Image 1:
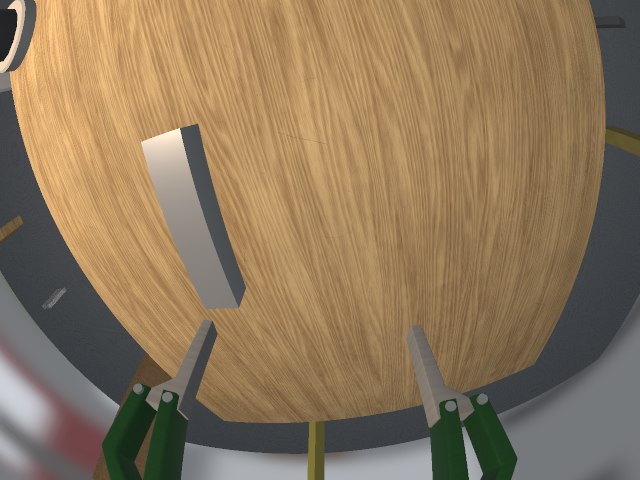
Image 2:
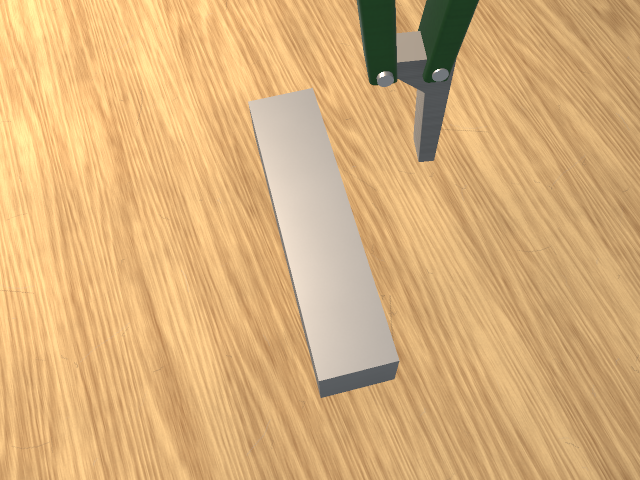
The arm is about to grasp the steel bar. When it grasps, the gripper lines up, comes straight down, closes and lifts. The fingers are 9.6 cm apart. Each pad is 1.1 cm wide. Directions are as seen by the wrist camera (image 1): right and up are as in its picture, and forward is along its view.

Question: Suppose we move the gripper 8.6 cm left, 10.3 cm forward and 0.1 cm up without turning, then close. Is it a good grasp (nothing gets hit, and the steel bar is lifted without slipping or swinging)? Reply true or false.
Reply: false

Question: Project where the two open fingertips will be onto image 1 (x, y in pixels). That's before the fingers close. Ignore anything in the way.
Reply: (176, 284) and (271, 290)

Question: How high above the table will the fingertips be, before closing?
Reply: 0.4 cm

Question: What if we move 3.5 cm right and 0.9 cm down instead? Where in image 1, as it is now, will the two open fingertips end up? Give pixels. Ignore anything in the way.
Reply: (284, 348) and (465, 340)

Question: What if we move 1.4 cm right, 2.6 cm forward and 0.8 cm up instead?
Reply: (254, 301) and (417, 302)

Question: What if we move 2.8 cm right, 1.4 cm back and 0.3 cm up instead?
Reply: (263, 335) and (472, 329)

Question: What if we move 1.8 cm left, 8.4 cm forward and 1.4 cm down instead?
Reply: (234, 309) and (351, 313)

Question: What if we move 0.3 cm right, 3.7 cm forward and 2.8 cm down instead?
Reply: (244, 349) and (391, 352)

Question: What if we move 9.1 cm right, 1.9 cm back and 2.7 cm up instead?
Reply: (415, 282) and (561, 273)

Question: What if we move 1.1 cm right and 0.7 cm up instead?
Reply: (234, 316) and (429, 318)
